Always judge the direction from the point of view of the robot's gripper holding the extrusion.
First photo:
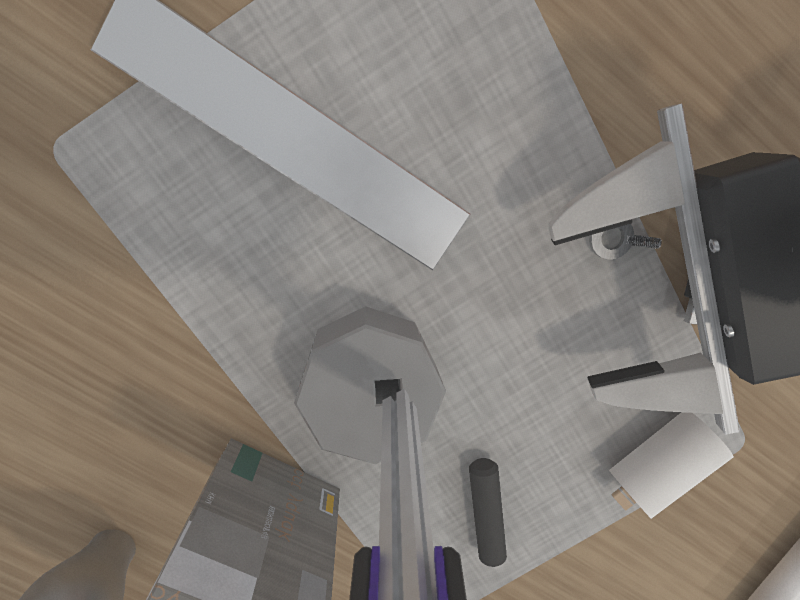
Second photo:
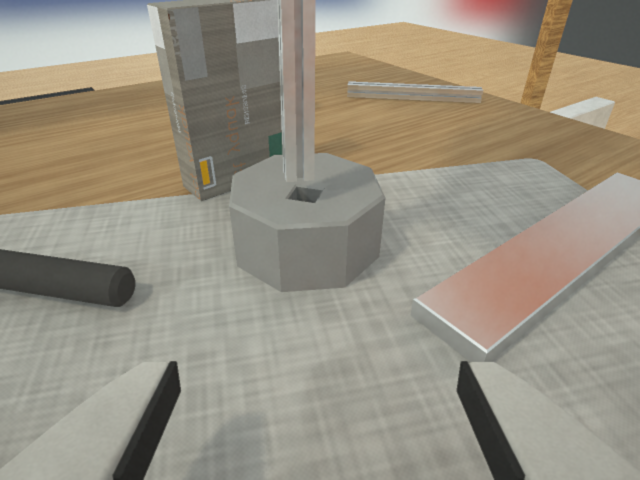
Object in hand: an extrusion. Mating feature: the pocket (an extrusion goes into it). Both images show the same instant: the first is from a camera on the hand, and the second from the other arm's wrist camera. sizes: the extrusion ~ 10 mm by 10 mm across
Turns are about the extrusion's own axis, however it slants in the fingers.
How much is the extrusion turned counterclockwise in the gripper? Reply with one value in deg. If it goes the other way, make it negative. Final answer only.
30
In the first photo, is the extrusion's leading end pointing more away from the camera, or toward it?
away
